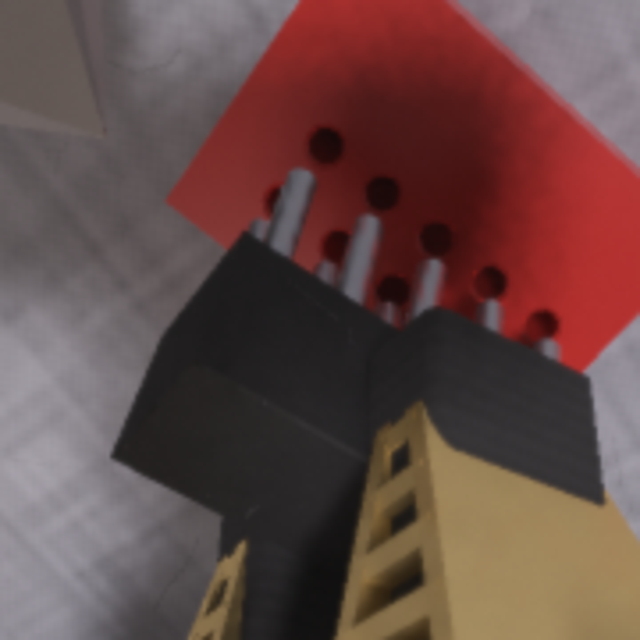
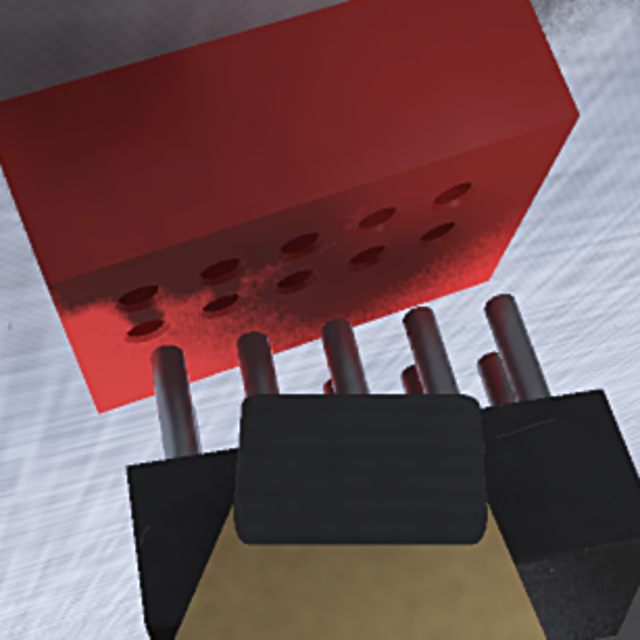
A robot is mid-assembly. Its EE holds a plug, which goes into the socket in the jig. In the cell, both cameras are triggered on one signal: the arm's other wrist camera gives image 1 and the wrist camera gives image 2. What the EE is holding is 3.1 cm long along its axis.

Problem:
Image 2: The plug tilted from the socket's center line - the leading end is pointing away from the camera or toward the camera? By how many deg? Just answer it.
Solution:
Away, 25°
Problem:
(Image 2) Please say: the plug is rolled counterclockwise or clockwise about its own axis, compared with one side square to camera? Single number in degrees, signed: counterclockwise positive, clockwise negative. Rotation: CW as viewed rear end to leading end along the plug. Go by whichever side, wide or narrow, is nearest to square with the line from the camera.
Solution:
-9
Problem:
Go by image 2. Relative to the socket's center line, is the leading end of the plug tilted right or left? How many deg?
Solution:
Right, 6°
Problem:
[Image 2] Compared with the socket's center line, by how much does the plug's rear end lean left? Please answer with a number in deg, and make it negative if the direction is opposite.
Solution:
6
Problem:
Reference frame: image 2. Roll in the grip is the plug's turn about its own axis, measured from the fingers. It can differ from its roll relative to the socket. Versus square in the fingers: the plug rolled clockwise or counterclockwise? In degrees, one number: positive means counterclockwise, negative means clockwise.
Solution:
0
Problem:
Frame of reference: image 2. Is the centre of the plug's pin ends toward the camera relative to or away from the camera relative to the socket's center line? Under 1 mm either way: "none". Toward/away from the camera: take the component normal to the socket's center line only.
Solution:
none
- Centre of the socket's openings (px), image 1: (414, 266)
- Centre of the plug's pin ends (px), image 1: (408, 292)
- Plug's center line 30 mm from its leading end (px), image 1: (356, 519)
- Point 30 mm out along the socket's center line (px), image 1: (393, 357)
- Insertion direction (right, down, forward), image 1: [0.09, -0.47, 0.88]
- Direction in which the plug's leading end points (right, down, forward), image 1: [0.17, -0.79, 0.59]
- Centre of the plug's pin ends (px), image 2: (337, 359)
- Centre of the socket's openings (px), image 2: (298, 265)
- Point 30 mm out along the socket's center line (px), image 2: (412, 545)
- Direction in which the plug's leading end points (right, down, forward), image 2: [-0.20, -0.85, 0.49]
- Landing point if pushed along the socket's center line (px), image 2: (298, 265)
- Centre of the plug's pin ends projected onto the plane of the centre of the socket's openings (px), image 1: (415, 266)
